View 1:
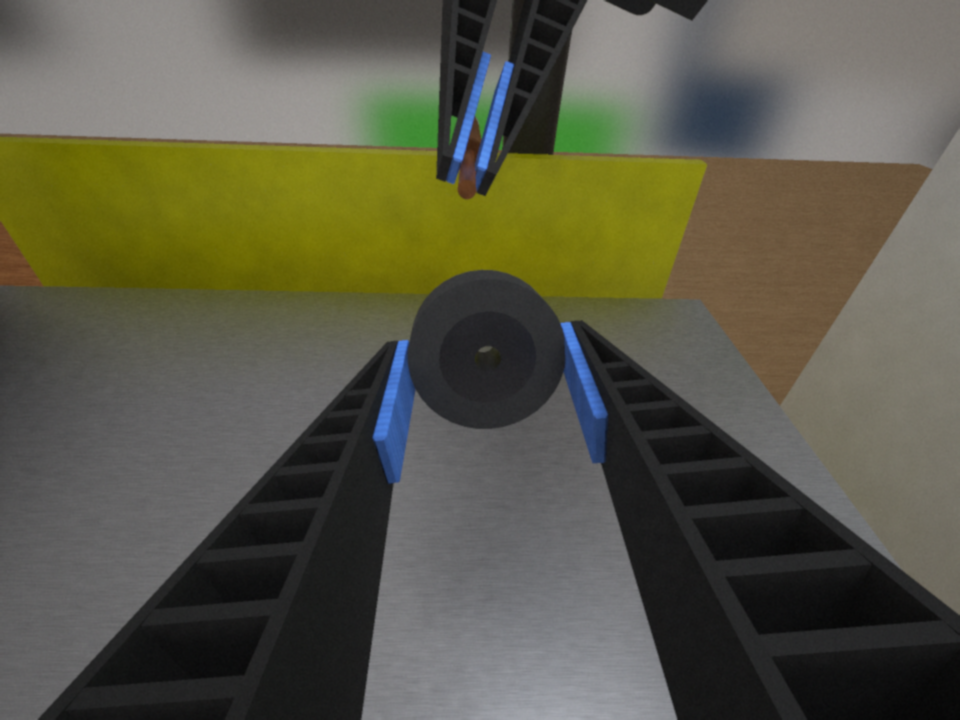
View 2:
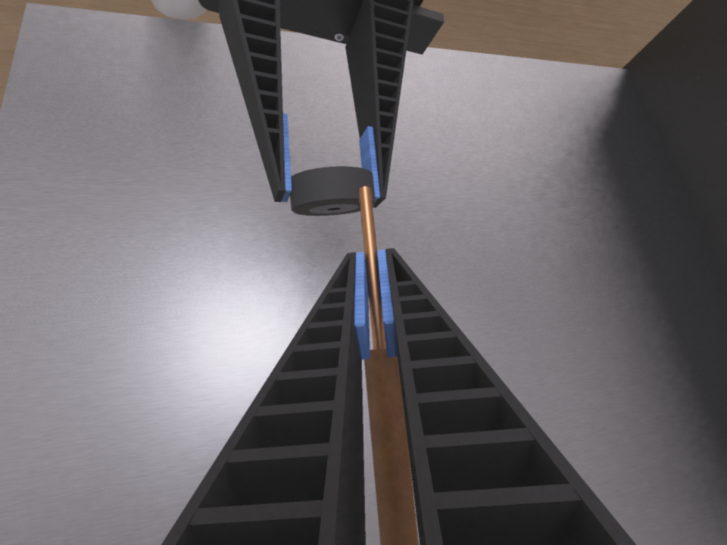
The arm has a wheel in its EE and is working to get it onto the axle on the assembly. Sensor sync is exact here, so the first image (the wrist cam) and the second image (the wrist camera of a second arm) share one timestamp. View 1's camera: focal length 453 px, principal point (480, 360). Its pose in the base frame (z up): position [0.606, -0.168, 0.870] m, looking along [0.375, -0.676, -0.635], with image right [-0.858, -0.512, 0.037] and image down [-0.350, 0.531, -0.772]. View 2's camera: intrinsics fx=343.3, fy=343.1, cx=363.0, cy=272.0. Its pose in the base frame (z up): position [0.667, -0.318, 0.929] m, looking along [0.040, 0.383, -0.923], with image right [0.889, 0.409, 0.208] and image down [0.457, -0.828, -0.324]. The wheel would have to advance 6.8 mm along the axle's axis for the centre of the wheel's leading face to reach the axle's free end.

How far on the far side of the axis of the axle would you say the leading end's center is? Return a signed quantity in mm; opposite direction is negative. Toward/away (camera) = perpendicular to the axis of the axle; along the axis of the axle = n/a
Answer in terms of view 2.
32.3
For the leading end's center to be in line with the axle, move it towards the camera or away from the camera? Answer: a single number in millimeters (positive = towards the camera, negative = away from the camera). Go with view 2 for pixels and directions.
32.3
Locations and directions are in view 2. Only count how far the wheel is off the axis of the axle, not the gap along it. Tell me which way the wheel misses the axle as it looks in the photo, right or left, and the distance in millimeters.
Left, 11.8 millimeters
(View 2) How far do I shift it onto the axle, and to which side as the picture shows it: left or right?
11.8 mm to the right
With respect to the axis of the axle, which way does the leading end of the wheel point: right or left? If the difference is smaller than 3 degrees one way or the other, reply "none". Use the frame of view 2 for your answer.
none
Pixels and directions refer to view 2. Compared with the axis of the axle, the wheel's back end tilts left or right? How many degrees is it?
0 degrees
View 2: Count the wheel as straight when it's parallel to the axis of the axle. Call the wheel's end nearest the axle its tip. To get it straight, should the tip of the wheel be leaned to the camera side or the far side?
Lean it 12° to the camera side.
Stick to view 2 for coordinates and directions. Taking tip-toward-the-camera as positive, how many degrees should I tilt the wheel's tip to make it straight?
12 degrees
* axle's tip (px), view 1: (466, 189)
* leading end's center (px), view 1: (483, 340)
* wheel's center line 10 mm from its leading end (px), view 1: (486, 354)
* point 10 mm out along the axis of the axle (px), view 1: (466, 200)
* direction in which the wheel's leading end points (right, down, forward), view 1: [-0.08, -0.35, 0.93]
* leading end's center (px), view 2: (334, 209)
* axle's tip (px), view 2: (364, 189)
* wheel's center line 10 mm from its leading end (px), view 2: (331, 185)
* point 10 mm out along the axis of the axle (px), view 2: (361, 160)
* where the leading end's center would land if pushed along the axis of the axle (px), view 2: (335, 224)
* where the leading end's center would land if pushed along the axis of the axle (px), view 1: (482, 327)
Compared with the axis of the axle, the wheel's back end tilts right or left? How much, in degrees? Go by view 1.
right, 4 degrees
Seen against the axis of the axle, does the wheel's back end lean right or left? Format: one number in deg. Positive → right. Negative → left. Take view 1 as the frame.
4
